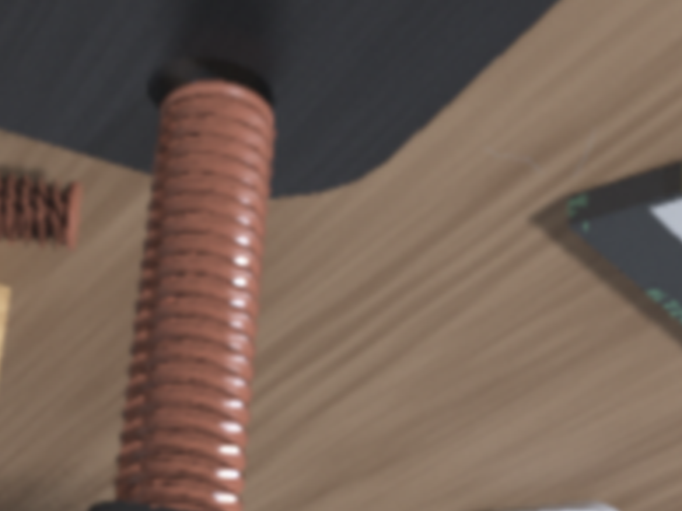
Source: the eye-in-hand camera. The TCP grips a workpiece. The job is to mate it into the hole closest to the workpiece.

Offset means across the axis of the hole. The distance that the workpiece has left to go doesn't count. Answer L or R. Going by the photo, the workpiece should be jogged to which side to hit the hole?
L
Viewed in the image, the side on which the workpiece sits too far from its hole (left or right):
Right
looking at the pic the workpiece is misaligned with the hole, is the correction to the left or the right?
to the left
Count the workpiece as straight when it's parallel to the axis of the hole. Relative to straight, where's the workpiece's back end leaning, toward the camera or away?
It's leaning toward the camera.
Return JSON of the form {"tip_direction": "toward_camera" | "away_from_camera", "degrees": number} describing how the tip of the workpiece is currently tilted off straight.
{"tip_direction": "away_from_camera", "degrees": 5}
